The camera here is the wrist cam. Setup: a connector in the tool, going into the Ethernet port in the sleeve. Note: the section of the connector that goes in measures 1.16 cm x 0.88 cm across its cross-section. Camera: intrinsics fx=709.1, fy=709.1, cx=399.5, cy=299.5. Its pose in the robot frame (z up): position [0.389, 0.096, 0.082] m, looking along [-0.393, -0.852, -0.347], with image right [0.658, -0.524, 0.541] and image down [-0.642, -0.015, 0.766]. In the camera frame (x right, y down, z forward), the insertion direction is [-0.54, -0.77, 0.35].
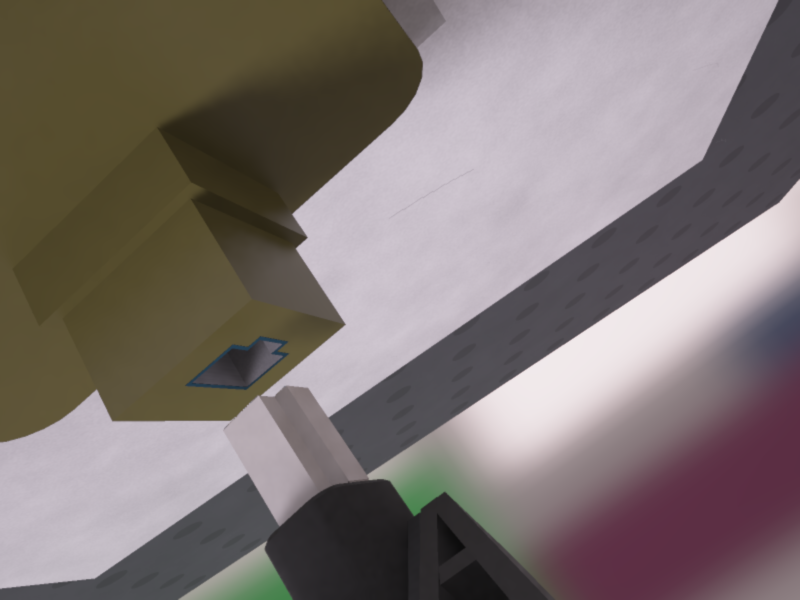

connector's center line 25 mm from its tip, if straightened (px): (369, 588)

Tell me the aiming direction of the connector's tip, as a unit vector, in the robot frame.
[-0.08, -0.04, -1.00]
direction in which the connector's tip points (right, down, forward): [-0.57, -0.71, 0.41]

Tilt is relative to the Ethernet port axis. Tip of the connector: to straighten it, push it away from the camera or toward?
Toward

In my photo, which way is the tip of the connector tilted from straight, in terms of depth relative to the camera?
Away from the camera

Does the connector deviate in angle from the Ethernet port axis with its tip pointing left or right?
left

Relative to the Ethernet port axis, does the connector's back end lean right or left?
right
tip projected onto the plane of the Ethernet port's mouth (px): (241, 367)

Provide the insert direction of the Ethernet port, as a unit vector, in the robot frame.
[0.00, 0.00, -1.00]
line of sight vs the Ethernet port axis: 67 degrees
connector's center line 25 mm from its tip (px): (374, 582)

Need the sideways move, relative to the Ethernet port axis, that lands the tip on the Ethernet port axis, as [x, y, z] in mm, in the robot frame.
[-0.2, 0.1, 0.0]
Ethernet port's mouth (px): (239, 368)
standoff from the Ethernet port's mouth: 7 mm
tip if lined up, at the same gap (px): (266, 413)
